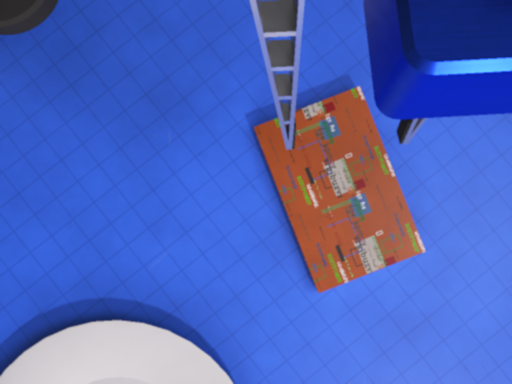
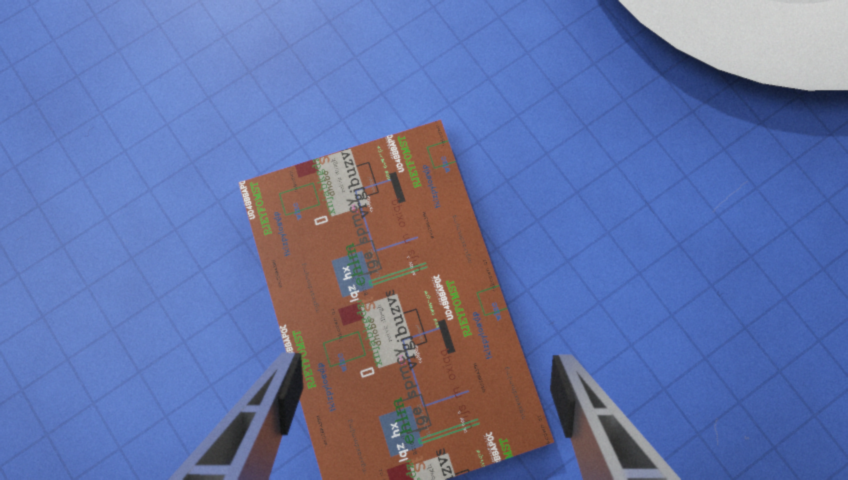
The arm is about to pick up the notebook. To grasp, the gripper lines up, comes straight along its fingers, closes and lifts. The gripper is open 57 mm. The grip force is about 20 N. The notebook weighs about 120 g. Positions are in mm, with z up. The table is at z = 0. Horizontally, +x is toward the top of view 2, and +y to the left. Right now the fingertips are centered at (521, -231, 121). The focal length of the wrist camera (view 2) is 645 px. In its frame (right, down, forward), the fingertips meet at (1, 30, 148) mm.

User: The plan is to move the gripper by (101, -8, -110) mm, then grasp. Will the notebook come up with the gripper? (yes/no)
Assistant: no

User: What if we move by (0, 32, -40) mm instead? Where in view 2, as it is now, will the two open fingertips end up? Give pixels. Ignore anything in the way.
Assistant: (219, 369) and (415, 370)

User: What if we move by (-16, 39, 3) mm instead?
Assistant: (119, 445) and (378, 447)

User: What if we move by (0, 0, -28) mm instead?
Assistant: (322, 369) and (531, 370)

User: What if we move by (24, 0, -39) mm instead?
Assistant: (330, 287) and (523, 288)

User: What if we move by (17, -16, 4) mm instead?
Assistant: (371, 294) and (622, 295)

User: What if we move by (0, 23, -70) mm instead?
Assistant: (274, 368) and (443, 369)
